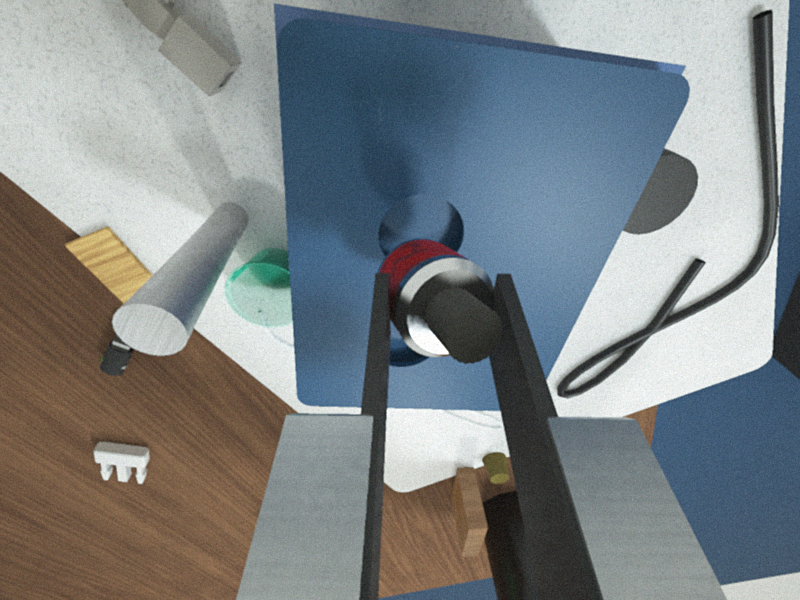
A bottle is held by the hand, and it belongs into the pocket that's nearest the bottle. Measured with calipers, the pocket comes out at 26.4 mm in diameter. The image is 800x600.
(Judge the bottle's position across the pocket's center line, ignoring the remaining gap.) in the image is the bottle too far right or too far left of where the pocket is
too far left
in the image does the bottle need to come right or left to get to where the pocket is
right
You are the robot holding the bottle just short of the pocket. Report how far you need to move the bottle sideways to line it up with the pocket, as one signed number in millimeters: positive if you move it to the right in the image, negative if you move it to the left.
+4 mm
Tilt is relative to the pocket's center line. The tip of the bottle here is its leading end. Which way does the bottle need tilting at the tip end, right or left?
Right
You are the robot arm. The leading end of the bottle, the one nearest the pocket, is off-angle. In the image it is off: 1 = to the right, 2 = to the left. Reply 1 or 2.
2
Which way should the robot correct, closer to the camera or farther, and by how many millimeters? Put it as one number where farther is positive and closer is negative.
-5 mm
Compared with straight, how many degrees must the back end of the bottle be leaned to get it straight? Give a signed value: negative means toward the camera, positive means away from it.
+12°
